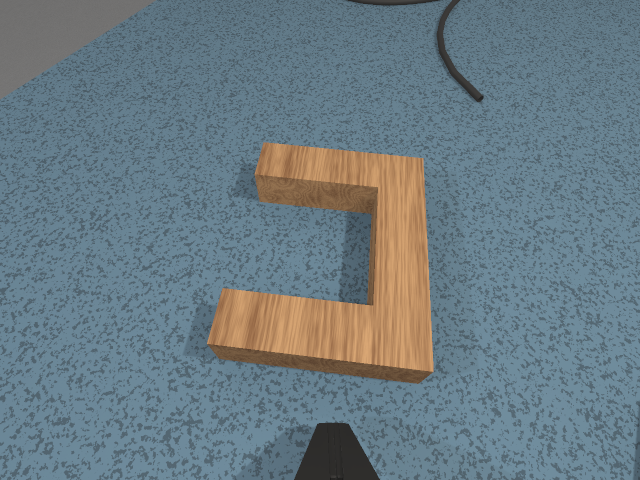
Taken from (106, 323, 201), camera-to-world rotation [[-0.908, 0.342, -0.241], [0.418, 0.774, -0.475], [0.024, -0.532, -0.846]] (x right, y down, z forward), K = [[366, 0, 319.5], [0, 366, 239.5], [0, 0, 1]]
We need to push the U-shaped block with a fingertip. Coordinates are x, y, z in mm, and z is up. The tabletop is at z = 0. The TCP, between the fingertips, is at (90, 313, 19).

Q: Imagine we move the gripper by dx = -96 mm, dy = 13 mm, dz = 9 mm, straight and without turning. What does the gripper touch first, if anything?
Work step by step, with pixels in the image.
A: Path of the gripper's tip: (332, 428) to (528, 359)
Height above the table: 19 mm to 27 mm
Nothing is in the way.
Answer: Nothing
